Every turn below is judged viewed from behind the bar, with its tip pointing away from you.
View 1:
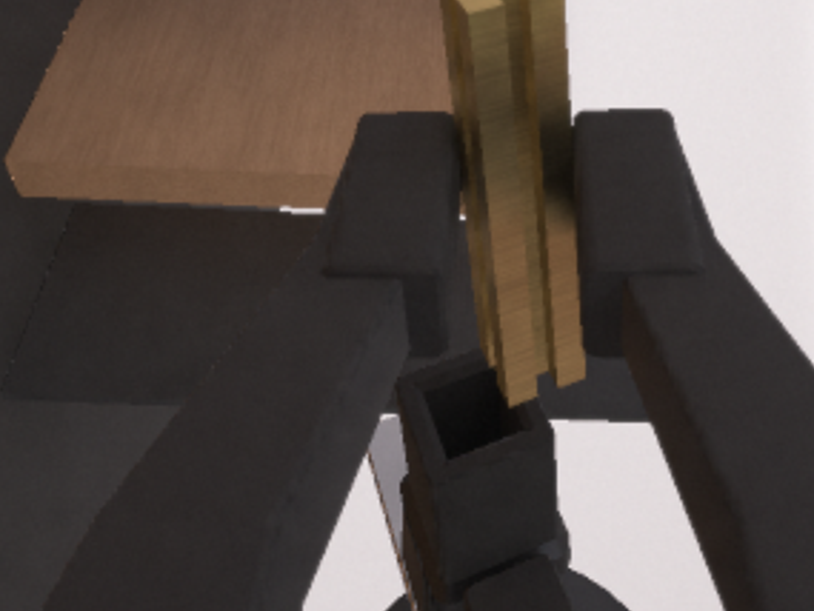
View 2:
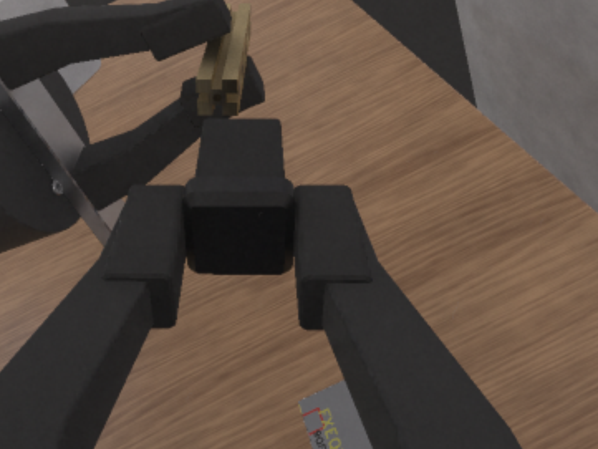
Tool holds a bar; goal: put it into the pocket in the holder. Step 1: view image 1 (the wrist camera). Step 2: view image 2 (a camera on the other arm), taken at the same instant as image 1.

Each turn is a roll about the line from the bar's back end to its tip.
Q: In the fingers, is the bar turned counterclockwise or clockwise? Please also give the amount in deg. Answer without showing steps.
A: 23° counterclockwise
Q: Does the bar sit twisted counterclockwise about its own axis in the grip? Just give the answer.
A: Yes
